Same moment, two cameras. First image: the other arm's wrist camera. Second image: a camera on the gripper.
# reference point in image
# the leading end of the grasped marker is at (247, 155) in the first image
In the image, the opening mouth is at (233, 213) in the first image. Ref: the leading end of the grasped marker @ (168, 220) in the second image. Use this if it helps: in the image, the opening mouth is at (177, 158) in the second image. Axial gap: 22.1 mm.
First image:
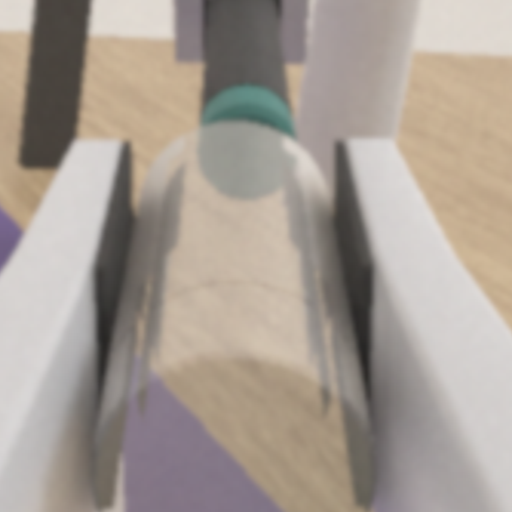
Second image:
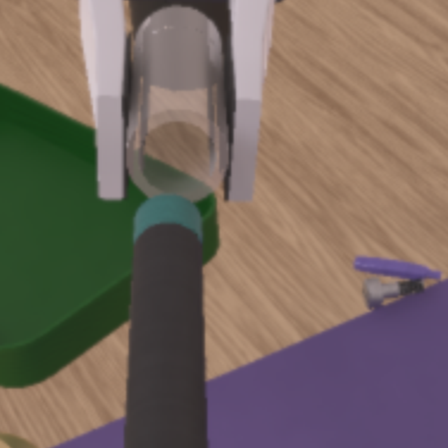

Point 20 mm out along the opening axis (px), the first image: (233, 152)
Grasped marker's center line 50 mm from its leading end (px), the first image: (243, 57)
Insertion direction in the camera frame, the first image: [0.01, 0.32, -0.95]
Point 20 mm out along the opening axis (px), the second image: (177, 209)
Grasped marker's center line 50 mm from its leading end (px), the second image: (166, 394)
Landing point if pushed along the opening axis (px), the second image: (168, 163)
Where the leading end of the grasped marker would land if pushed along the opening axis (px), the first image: (249, 222)

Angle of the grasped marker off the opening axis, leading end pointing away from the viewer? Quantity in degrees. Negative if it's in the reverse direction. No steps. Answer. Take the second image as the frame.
-1.3

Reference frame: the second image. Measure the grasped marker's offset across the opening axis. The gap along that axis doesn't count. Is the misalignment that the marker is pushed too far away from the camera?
Yes

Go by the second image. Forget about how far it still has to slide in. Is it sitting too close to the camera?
No
